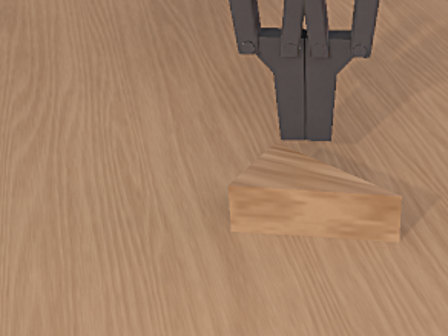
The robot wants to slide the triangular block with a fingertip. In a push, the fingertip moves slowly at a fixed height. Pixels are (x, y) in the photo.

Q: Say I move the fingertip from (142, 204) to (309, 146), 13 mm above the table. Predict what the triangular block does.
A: It slides, and turns clockwise by about 25° (seen from above).
